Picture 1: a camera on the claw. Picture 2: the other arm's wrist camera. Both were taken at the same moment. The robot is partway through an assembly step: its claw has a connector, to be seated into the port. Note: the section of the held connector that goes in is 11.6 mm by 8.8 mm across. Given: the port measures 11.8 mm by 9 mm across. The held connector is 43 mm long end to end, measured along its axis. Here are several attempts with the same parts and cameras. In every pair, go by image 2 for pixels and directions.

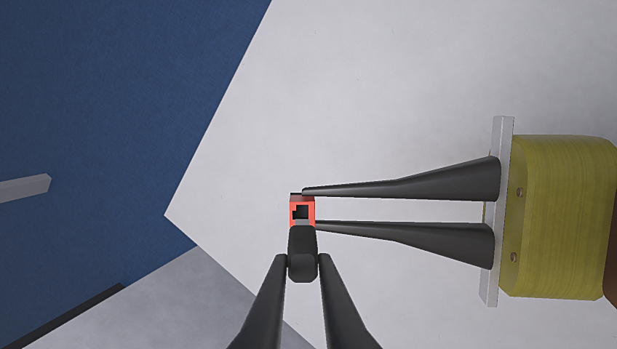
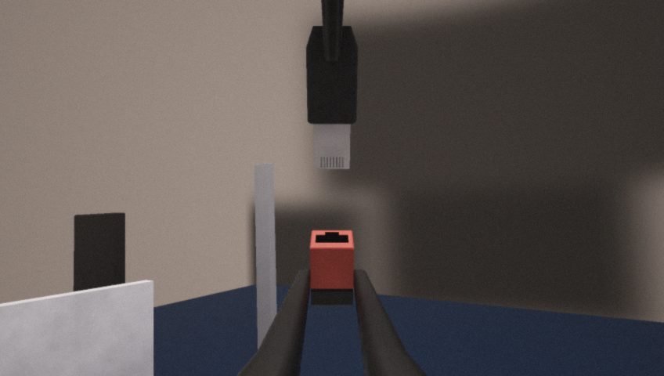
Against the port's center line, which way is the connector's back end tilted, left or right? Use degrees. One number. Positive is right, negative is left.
0

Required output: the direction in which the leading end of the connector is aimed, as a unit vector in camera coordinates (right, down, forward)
[0.00, 0.95, 0.32]

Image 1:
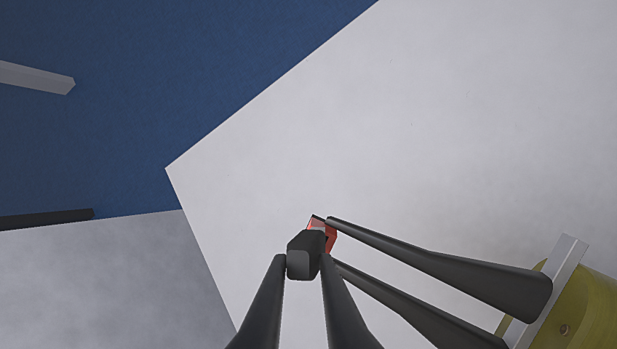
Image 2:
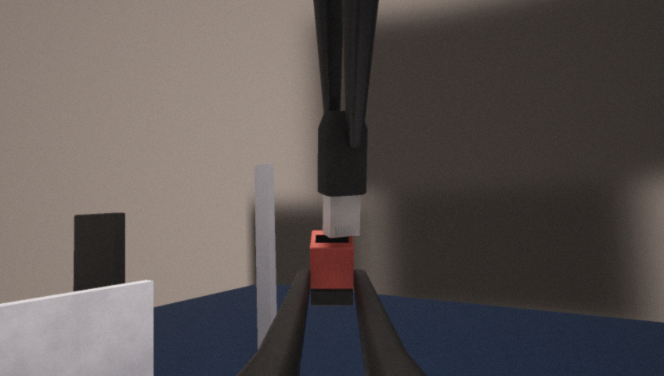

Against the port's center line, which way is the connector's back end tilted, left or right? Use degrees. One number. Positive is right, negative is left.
0

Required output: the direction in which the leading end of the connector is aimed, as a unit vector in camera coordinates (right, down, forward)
[-0.01, 0.99, 0.15]
